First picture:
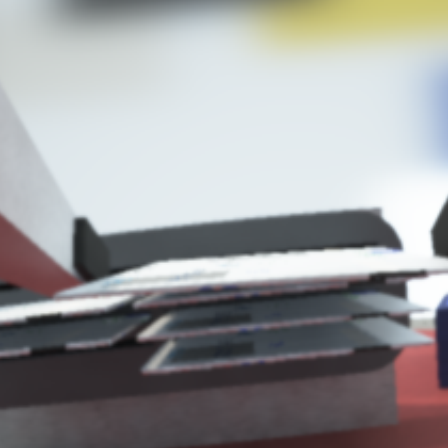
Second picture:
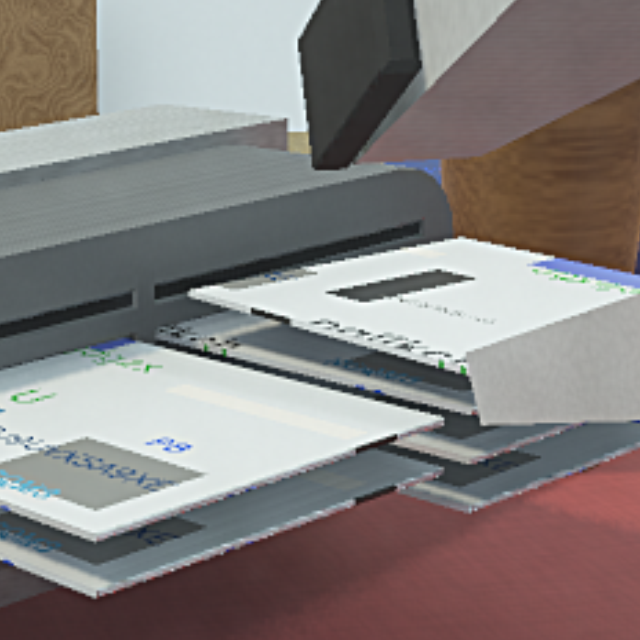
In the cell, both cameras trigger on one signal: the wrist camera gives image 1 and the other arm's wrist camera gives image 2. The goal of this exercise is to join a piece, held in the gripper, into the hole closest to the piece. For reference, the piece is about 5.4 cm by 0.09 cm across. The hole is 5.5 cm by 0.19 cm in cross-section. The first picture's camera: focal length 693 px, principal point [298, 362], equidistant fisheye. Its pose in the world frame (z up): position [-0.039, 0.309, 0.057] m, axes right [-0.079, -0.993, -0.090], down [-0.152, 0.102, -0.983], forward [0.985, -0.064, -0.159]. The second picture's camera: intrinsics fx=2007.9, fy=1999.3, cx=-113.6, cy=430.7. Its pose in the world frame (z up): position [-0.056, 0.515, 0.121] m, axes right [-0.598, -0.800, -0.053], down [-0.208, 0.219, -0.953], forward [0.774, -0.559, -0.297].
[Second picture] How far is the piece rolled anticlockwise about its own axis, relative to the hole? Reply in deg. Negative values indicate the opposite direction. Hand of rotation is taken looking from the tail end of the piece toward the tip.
-2

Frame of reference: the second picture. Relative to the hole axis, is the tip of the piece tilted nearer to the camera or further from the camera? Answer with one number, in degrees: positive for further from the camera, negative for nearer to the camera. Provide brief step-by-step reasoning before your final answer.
If it were straight, the piece would be seen about 50° from end-on
It's seen about 49° from end-on
Its tail end leans 50 - 49 = 1° nearer to the camera, so its tip points further from the camera
=> 1

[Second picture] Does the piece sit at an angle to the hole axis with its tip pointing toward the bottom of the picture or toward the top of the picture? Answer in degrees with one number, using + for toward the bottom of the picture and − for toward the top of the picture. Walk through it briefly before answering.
Tip at [331, 265]
30 mm back along its center line: [504, 307]
If it were straight, that would be at [511, 298]
The difference has a component of 9.9 px toward the bottom of the picture
At about 7.81 px/mm, that's 9.9 / 7.81 = 1.3 mm
Its tail end leans asin(1.3 / 30) = 2° that way, so its tip points toward the top of the picture
=> -2
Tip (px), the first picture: [270, 256]
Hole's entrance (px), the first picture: [269, 256]
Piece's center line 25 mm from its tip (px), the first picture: [270, 260]
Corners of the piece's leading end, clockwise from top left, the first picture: [165, 262], [375, 248], [375, 252], [166, 265]
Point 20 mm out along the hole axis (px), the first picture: [272, 256]
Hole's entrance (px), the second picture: [297, 259]
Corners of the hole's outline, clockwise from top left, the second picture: [160, 286], [420, 222], [420, 234], [160, 300]
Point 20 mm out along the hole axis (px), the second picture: [409, 280]
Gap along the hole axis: 6.4 mm
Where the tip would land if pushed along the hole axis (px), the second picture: [297, 259]
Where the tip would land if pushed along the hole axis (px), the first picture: [269, 256]

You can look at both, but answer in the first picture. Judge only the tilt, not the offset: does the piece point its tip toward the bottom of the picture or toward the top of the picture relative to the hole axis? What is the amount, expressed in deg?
Up, 2°

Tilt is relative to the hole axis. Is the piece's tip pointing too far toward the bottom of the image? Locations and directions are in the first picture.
No
